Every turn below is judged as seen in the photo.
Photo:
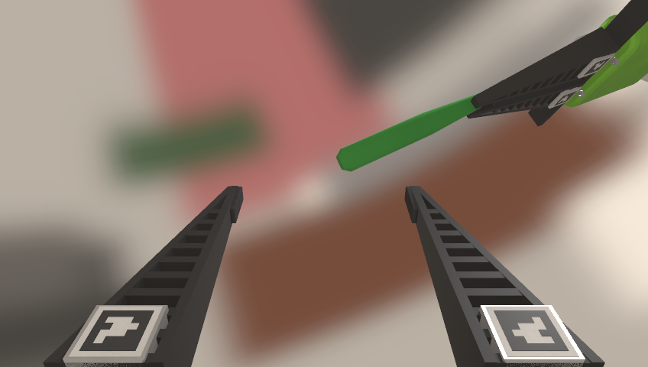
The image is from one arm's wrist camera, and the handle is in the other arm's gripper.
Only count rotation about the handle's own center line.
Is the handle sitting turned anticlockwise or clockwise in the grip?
Clockwise

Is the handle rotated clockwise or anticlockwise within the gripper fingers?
Clockwise
